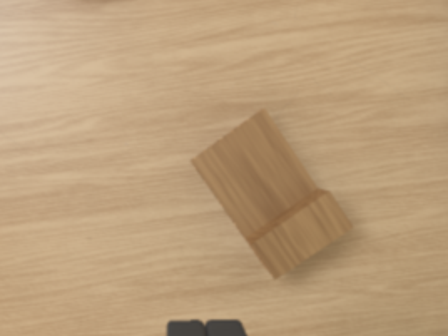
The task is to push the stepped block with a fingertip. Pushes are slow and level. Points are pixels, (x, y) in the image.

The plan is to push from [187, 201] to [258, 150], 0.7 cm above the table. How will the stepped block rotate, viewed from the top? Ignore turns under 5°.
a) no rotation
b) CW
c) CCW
b
